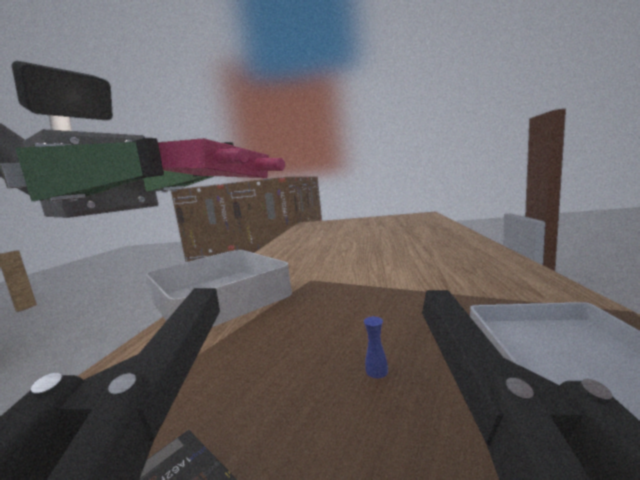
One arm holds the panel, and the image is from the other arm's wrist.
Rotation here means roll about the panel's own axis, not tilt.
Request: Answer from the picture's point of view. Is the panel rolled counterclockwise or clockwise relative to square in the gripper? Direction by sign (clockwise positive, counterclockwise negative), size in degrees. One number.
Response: 9.7
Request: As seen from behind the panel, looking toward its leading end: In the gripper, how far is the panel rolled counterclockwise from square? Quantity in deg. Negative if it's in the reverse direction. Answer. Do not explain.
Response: 9.7
